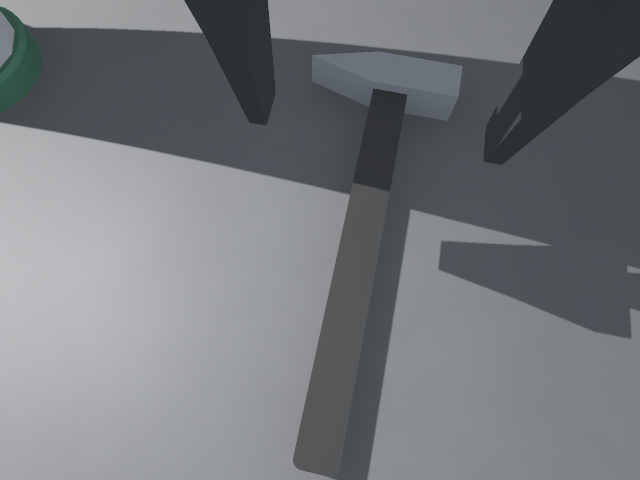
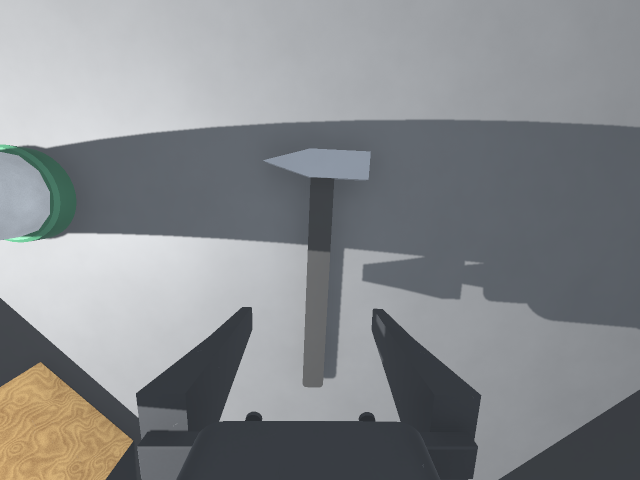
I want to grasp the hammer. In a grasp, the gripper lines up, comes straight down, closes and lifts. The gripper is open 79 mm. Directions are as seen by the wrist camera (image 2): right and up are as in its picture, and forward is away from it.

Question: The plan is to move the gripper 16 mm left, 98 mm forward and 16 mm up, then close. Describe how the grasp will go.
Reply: It swings in the fingers, since they grip too far from its center of mass.

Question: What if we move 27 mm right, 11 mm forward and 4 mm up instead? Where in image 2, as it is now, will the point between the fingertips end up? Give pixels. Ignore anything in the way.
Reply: (351, 308)

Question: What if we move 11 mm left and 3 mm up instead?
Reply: (296, 312)

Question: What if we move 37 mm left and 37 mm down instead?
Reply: (255, 375)

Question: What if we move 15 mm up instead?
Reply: (312, 295)

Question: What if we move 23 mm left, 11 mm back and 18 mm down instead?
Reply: (275, 351)

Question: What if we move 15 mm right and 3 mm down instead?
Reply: (334, 322)

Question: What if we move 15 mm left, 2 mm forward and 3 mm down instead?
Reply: (290, 321)

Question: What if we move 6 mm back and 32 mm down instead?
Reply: (312, 372)
